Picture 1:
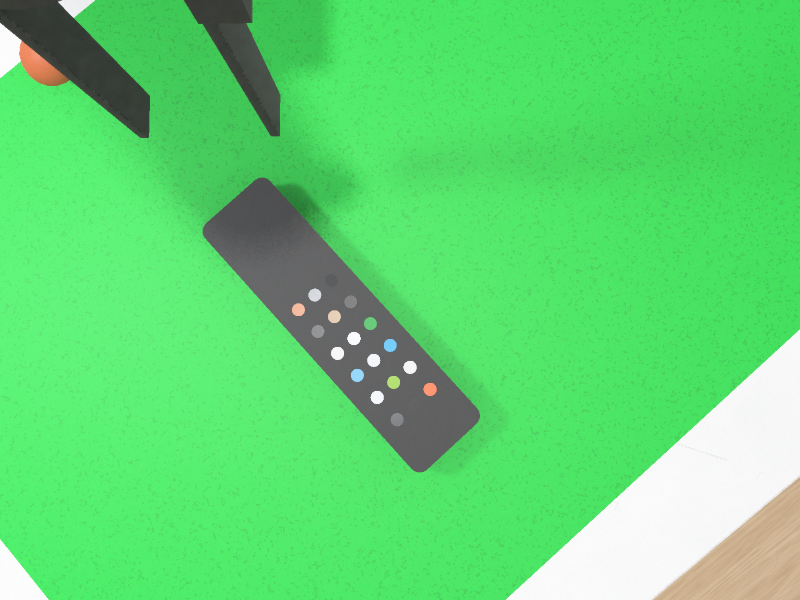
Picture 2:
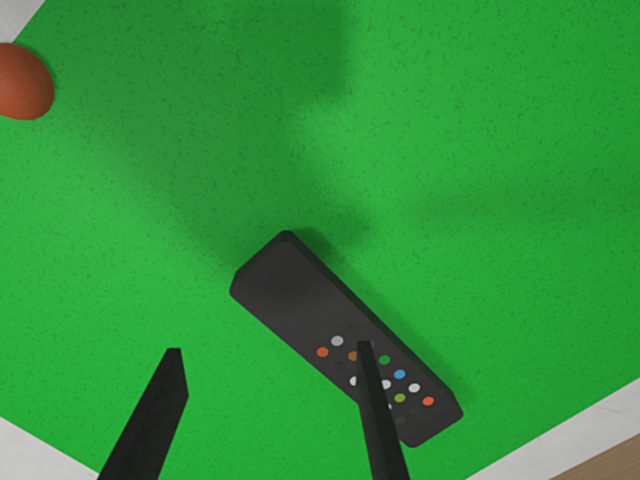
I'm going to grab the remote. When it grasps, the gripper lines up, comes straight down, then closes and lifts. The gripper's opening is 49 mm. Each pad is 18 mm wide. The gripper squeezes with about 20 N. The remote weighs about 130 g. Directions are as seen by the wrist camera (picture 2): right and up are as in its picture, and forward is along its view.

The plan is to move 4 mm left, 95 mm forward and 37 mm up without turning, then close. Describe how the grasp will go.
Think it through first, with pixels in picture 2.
Open fingertips: [243, 242] and [331, 239]
Their height above the table: 13 mm
Way in: clear.
The fingers overlap it by 6 mm from their tips.
They meet a corner or a slope.
That's too steep for friction to hold.
Answer: It slips out as the fingers close.

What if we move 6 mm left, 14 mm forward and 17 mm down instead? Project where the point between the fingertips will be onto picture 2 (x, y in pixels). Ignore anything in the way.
[259, 402]

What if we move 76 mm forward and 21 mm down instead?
[292, 355]

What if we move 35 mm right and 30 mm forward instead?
[375, 339]

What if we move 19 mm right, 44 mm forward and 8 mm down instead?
[331, 347]
